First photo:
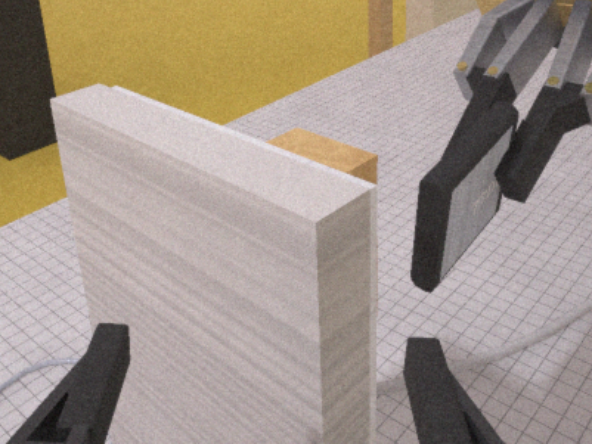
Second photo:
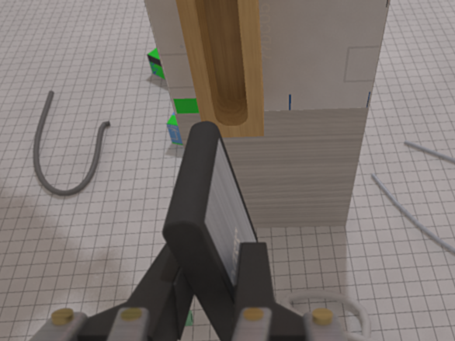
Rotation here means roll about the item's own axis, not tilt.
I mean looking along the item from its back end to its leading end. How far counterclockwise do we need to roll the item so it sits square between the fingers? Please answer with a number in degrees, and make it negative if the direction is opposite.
-14
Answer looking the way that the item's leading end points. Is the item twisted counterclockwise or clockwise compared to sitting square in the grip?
Counterclockwise
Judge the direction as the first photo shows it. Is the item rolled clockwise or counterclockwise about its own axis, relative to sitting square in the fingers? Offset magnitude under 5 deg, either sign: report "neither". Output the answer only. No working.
Clockwise
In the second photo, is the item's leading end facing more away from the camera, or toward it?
Away
